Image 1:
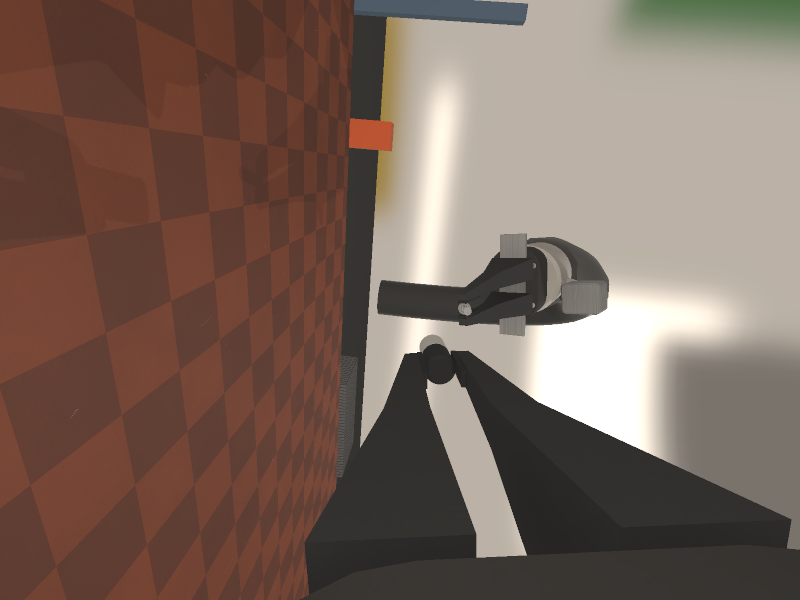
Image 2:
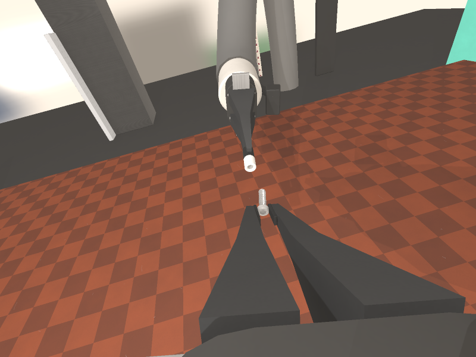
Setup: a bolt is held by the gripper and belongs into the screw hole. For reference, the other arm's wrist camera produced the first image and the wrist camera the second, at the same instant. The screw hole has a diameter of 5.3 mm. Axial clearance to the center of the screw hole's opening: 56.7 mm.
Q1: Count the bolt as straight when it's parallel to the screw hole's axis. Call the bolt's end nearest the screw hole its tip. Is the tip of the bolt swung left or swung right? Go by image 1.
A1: It's swung left.

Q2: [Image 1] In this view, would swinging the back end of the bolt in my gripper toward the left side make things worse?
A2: No

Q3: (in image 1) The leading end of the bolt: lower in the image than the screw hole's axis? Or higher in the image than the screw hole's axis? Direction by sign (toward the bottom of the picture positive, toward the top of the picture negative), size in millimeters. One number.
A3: -4

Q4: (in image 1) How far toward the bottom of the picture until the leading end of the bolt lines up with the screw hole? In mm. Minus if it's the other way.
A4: 4

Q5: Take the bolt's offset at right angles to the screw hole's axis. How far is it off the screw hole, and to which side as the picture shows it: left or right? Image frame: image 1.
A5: 26 mm to the right

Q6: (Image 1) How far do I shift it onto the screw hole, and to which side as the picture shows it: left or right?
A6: 26 mm to the left

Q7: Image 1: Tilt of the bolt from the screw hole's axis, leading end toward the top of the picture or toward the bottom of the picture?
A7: up
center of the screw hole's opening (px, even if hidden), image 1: [432, 346]
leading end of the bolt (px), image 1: [467, 311]
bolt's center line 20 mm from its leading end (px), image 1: [464, 308]
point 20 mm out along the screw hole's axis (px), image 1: [428, 335]
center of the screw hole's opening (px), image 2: [250, 167]
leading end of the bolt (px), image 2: [262, 191]
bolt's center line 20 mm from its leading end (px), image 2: [263, 211]
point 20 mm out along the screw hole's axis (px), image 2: [252, 182]
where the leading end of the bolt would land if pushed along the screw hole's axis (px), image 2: [253, 145]
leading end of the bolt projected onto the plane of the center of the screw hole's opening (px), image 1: [492, 337]

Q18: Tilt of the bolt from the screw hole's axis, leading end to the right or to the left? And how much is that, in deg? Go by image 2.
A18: right, 5°

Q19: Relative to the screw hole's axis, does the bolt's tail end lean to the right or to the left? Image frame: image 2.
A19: left

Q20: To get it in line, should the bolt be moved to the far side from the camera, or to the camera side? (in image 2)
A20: To the far side from the camera, 26 mm.

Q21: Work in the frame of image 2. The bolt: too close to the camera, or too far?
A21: Too close
